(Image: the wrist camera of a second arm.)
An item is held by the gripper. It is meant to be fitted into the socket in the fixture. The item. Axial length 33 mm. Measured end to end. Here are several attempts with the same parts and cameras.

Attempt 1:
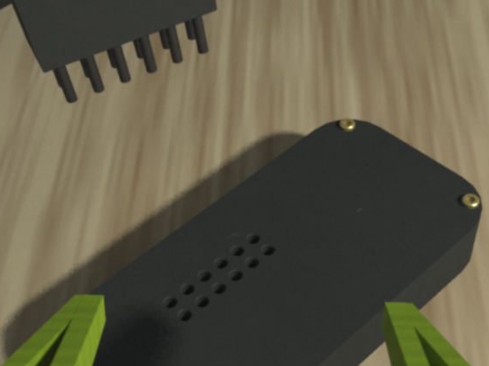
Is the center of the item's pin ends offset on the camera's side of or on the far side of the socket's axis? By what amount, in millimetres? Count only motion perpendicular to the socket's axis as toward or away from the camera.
11.9 mm to the far side
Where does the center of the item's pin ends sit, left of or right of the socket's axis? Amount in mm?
7.1 mm left
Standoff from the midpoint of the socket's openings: 50.1 mm

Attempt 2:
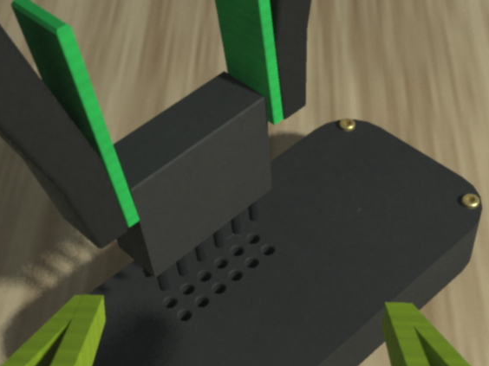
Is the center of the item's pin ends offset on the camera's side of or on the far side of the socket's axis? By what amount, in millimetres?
2.1 mm to the camera's side
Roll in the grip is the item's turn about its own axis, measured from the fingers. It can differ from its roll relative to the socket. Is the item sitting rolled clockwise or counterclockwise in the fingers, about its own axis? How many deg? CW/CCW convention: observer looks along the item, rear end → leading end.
1.5° counterclockwise
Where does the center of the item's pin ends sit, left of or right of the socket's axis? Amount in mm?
2.3 mm left
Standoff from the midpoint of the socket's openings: 14.1 mm

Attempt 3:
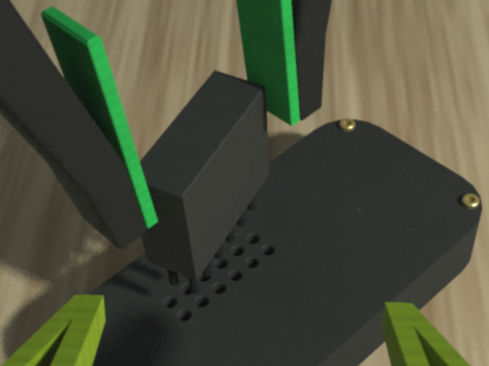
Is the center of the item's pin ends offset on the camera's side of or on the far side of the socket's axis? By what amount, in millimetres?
0.2 mm to the far side
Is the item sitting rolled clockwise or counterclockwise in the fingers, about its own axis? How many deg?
20.0° counterclockwise
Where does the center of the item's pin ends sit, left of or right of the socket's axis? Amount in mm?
0.2 mm right
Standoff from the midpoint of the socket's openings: 11.1 mm

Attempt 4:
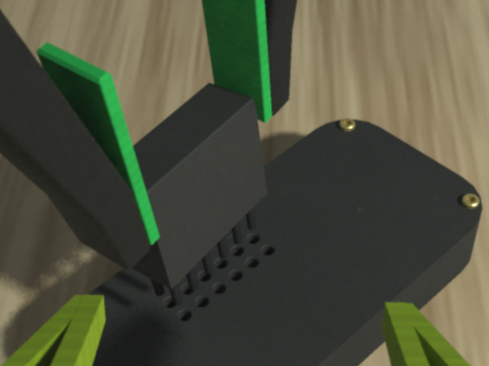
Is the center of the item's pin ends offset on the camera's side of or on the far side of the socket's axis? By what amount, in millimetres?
3.1 mm to the camera's side
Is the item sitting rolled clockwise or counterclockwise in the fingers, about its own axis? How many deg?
0.4° counterclockwise
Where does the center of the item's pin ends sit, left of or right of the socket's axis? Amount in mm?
1.9 mm left
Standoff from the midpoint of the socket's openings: 10.6 mm

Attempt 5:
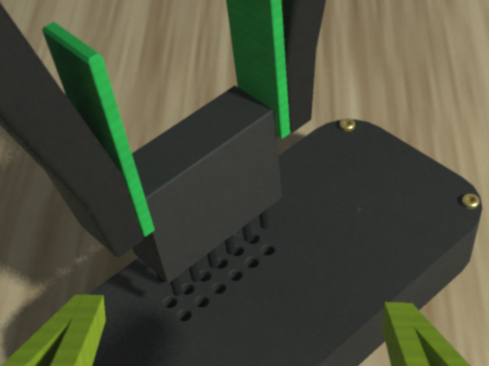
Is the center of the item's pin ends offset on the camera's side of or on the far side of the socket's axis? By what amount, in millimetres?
0.0 mm
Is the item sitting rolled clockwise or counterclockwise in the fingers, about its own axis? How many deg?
0.0°
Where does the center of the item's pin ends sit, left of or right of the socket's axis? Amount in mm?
0.0 mm
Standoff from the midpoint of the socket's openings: 8.6 mm

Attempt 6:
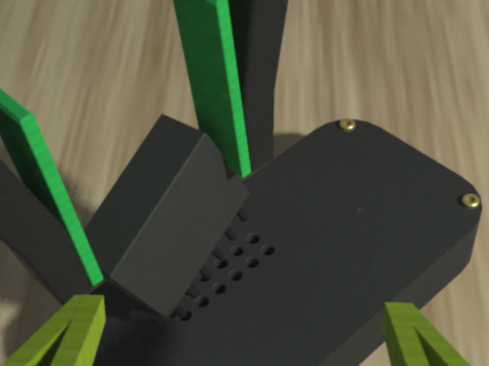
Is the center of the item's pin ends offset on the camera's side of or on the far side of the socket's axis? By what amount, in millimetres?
0.1 mm to the camera's side
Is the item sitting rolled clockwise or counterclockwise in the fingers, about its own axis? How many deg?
10.2° counterclockwise
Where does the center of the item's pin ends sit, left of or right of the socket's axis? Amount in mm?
2.5 mm left
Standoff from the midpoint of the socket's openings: 6.5 mm
